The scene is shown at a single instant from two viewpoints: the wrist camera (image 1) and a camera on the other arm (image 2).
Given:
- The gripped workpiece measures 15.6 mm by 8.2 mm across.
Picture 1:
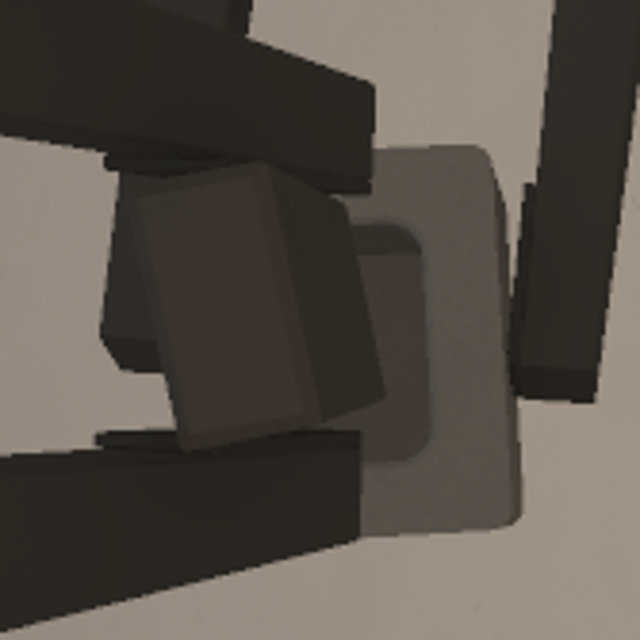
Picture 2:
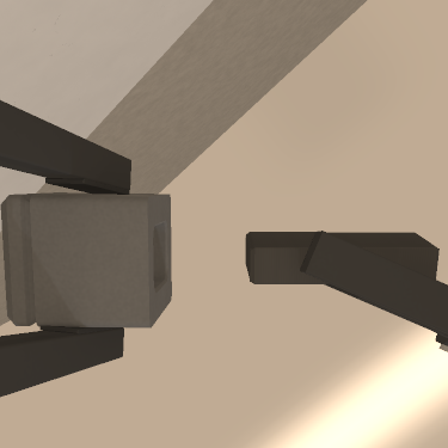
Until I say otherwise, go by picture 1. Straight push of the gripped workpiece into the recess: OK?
Not yet. Tilt the gripped workpiece's rear end 5° up in the image, pivoting on its tip. Turn it 8° clockwise, as seen from its rear end. Then push it straight in.
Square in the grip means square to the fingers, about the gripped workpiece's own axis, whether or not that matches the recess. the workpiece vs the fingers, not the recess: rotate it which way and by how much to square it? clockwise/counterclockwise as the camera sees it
clockwise, 14°
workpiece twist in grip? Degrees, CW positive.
-14°
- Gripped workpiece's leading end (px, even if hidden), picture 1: [314, 311]
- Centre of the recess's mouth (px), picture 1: [347, 343]
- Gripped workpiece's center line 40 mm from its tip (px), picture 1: [224, 306]
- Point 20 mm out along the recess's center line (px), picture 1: [315, 323]
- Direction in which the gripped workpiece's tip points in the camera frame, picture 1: [-0.08, -0.06, 0.99]
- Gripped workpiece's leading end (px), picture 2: [247, 257]
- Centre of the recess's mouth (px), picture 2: [161, 255]
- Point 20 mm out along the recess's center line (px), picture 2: [250, 256]
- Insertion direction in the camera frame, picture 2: [-1.00, -0.01, 0.00]
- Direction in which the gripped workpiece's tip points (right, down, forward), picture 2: [-1.00, 0.01, -0.09]
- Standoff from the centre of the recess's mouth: 19.5 mm
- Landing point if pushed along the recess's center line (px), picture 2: [160, 255]
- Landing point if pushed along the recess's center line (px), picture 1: [346, 332]
